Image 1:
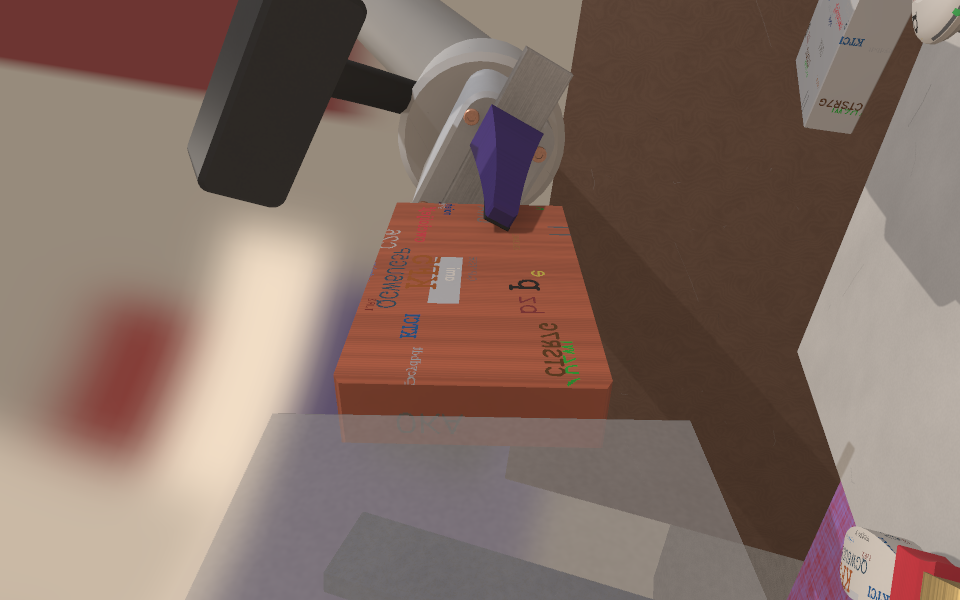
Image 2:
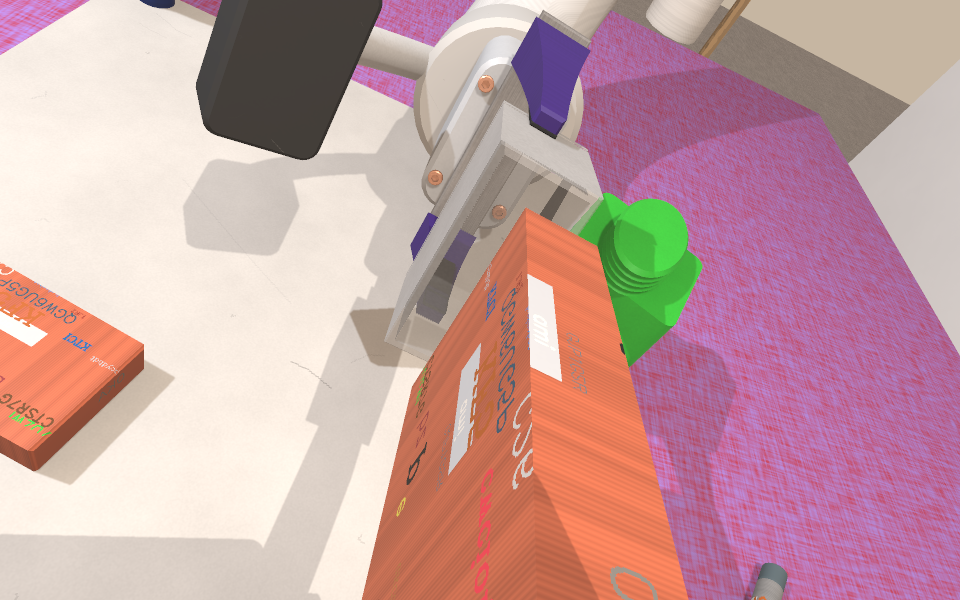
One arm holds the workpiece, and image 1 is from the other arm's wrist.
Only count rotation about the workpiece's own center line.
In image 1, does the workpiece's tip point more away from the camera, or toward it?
Toward
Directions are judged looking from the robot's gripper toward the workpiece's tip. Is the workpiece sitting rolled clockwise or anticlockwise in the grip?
Clockwise
